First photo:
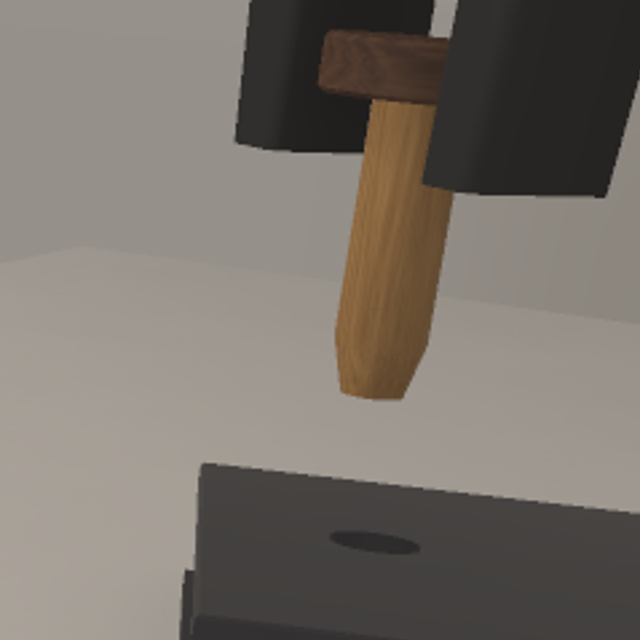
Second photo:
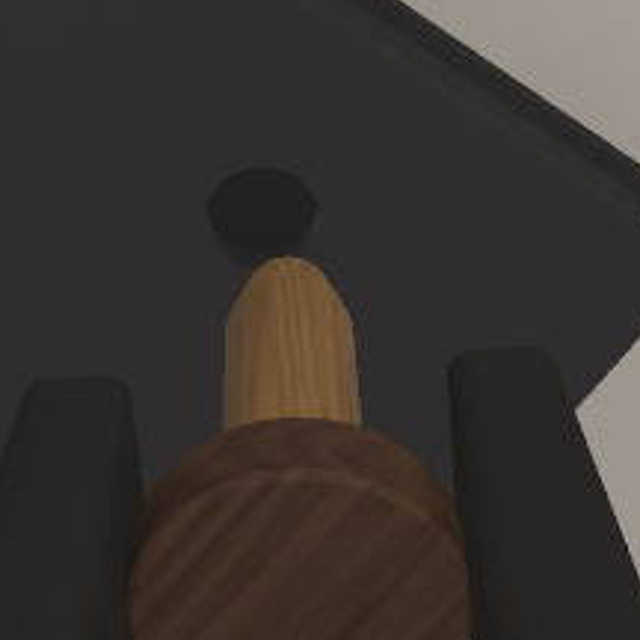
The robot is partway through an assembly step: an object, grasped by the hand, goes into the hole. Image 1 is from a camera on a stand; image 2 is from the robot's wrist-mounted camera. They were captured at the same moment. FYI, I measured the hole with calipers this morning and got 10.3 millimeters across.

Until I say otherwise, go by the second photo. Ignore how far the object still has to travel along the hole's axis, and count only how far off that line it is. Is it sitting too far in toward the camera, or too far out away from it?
Too far in toward the camera

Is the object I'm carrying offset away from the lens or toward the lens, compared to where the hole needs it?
It's offset toward the lens.

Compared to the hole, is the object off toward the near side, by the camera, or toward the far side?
Toward the near side, 2.2 mm.

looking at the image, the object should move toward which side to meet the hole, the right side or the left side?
the left side
